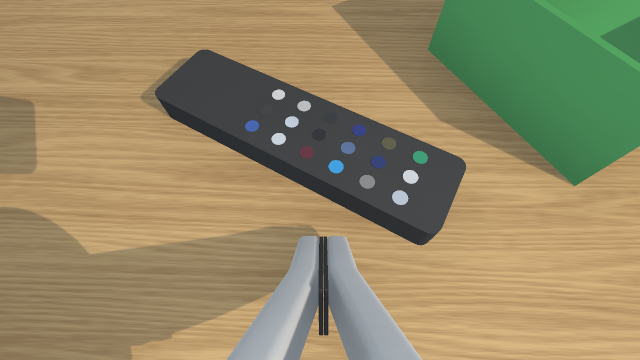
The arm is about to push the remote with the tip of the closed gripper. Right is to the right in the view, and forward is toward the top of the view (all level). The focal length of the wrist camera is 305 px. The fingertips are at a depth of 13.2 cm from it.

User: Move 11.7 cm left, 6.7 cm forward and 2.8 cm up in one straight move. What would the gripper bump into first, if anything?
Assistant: Nothing

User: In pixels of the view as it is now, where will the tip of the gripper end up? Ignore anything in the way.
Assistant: (67, 93)

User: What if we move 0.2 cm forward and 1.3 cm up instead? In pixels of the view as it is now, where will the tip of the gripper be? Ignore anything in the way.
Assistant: (323, 240)

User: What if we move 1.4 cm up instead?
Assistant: (323, 245)
